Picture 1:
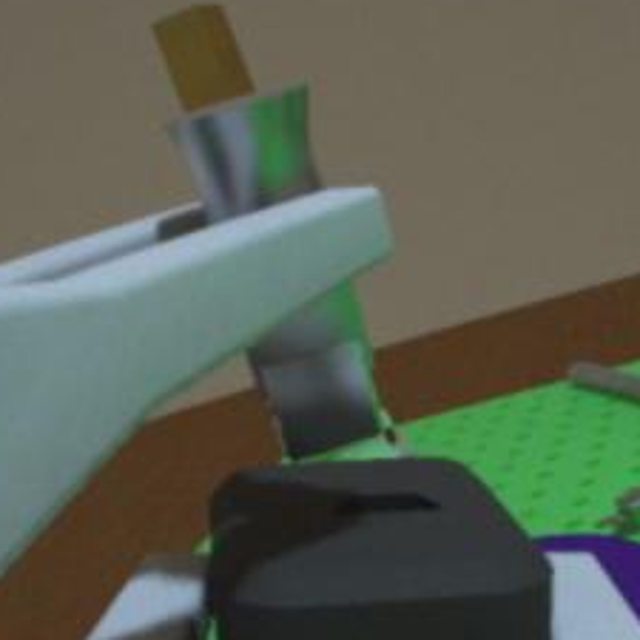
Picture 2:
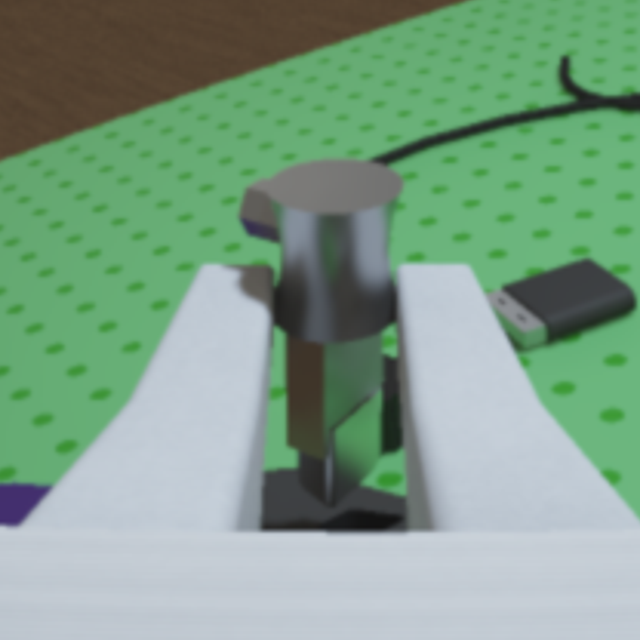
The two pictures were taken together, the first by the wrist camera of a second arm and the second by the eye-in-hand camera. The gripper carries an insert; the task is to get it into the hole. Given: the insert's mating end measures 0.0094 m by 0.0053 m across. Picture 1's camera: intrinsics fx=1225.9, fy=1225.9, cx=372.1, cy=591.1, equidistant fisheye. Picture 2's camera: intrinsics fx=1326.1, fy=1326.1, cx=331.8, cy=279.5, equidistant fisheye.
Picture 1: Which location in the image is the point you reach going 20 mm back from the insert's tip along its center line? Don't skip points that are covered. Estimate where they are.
(273, 233)
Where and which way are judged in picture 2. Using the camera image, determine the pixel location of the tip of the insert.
(335, 480)
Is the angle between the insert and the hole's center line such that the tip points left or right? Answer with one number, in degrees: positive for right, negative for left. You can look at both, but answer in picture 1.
13.4
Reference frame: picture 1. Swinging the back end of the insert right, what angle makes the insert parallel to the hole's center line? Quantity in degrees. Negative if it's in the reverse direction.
13.4
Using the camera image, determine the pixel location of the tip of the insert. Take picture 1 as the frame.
(333, 440)
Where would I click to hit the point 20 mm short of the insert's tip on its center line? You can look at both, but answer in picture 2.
(335, 303)
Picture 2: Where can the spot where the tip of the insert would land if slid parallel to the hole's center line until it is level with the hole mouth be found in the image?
(332, 537)
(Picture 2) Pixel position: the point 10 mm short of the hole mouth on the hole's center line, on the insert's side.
(363, 433)
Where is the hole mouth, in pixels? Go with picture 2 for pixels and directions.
(358, 524)
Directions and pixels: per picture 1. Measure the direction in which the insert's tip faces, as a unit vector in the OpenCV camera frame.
[0.25, 0.85, 0.46]
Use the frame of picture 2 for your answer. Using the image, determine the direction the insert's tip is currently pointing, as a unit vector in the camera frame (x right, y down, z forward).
[0.00, 0.89, 0.46]
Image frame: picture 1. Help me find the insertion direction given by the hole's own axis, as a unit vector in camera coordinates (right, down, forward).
[0.02, 0.94, 0.35]
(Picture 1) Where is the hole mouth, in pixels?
(384, 503)
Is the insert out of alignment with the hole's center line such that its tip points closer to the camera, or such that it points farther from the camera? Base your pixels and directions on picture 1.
farther
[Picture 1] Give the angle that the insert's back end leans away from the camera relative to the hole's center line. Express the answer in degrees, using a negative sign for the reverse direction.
-8.0
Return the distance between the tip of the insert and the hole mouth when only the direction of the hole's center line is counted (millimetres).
6.2
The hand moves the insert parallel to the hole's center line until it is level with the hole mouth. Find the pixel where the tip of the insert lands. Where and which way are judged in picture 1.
(335, 505)
